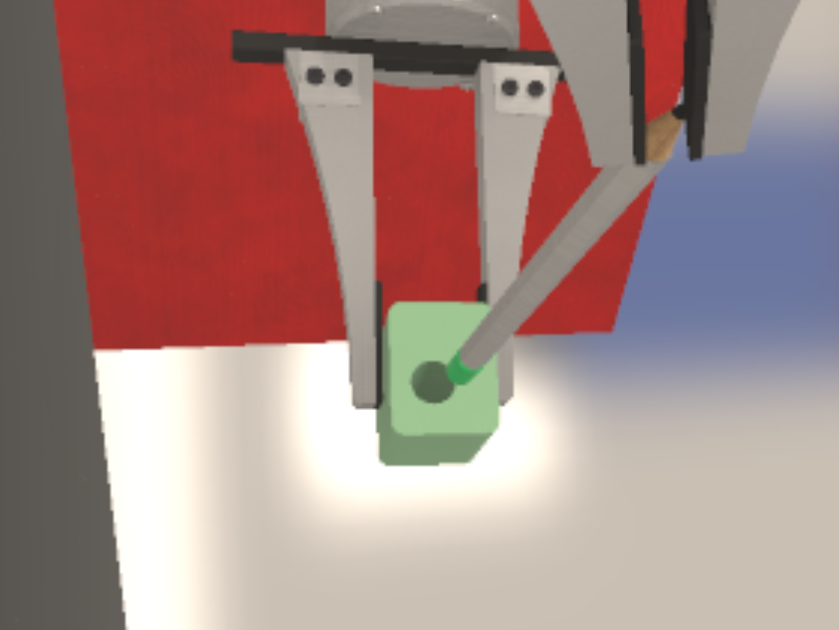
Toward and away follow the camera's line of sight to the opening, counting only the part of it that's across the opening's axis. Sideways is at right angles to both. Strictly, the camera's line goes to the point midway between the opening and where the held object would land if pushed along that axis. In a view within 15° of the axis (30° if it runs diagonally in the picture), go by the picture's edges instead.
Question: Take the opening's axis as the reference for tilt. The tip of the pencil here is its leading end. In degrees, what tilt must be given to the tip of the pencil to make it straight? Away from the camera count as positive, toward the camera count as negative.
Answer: +2.5°

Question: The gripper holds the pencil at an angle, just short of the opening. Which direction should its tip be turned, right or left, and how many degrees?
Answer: Right, 4.2 degrees

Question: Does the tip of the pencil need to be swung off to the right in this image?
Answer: Yes.

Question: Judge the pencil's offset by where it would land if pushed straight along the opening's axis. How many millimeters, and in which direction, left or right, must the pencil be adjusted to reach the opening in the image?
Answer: 4.8 mm, left
